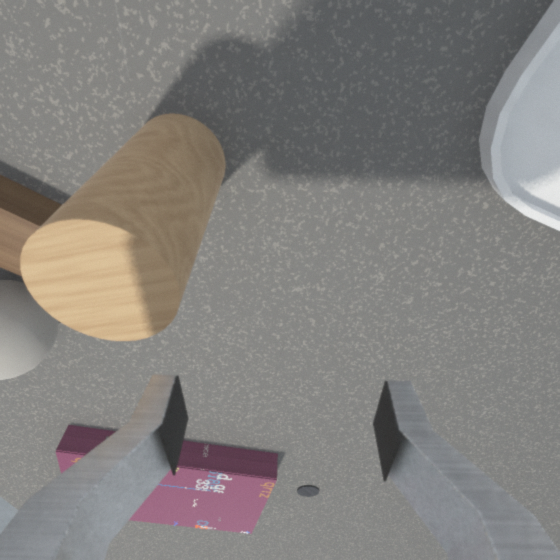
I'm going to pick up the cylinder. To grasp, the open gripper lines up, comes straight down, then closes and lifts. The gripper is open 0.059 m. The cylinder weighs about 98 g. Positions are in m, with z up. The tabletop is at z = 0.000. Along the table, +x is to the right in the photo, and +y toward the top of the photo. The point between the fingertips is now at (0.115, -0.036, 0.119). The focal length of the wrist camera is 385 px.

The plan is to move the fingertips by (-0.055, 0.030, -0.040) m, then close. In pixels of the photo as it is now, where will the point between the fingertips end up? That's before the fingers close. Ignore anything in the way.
(122, 242)

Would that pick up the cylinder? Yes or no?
Yes

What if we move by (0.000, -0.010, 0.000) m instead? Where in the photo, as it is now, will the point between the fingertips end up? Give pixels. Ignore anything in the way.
(280, 419)

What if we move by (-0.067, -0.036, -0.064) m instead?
(147, 330)

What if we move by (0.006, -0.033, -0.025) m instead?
(297, 397)

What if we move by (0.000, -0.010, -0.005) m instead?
(281, 404)
